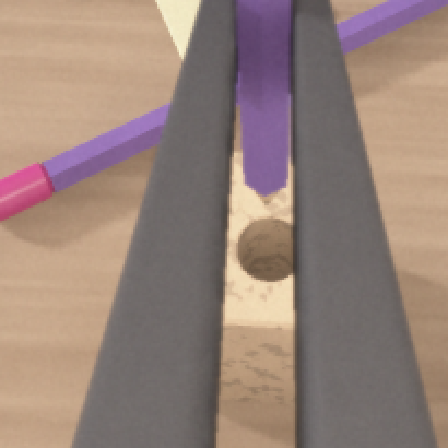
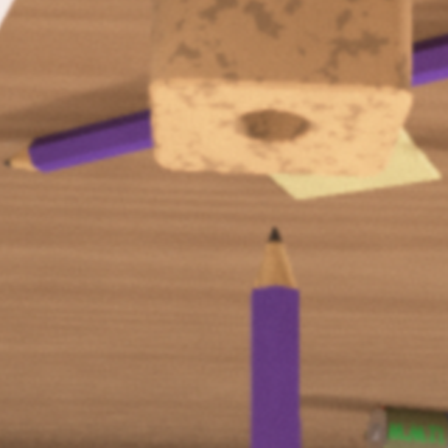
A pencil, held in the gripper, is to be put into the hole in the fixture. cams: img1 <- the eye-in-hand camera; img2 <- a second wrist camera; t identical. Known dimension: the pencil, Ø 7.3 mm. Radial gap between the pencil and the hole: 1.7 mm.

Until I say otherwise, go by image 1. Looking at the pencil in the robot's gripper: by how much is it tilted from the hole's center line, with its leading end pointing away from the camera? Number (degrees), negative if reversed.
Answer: 2

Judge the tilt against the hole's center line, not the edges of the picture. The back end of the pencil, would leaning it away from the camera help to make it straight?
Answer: Yes

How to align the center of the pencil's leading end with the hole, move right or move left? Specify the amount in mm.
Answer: right, 0.8 mm

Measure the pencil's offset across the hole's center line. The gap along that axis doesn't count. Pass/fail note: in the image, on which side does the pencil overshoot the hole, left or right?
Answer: Left

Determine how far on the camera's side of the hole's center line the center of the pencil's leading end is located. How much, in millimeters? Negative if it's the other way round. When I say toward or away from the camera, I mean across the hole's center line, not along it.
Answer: -0.4

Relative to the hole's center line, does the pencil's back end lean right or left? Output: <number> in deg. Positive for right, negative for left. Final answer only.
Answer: -1

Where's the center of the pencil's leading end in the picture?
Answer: (266, 202)

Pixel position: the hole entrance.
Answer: (270, 248)

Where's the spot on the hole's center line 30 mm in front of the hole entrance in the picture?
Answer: (273, 153)

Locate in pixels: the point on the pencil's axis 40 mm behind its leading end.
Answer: (265, 59)

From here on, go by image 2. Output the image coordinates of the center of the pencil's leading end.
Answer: (274, 228)

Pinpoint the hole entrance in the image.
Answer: (271, 127)

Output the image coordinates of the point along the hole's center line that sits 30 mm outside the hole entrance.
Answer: (266, 337)

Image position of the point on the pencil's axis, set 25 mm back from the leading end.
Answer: (274, 407)

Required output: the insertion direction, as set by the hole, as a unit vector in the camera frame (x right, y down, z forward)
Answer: [0.02, -0.97, 0.24]

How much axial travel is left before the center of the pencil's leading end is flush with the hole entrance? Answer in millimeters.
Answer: 14.6 mm

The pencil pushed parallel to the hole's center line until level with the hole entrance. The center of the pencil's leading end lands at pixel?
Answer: (276, 128)

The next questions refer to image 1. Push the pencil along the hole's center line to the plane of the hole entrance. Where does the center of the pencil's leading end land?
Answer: (265, 245)
